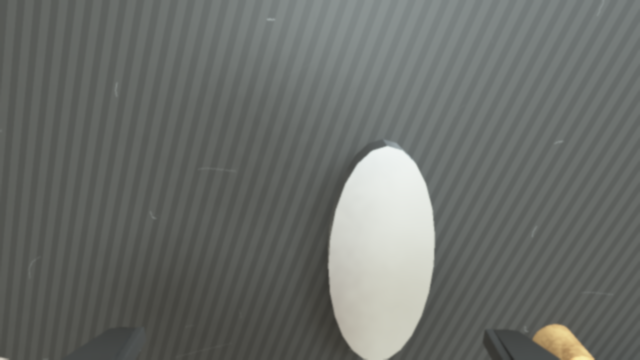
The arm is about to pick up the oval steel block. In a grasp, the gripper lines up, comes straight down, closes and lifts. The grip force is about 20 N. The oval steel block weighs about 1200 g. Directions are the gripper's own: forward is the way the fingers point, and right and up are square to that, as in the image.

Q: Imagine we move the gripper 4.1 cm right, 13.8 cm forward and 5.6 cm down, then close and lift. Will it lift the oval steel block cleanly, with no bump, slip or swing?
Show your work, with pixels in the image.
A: Open fingertips: [301, 256] and [448, 257]
Their height above the table: 0.6 cm
Way in: clear.
The fingers overlap it by 1.2 cm from their tips.
Width at the pads: 6.9 cm
Once gripped, the pads press on it head-on.
Weight: about 1200 g
Center of mass: [379, 258], 0.1 cm horizontally from the middle of where it's gripped
The pads can hold that.
Answer: Yes

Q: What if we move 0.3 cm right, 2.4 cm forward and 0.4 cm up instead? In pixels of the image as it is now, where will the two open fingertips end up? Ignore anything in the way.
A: [181, 277] and [467, 279]

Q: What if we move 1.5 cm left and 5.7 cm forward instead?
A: [165, 241] and [397, 243]

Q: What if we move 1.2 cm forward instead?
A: [161, 307] and [468, 309]
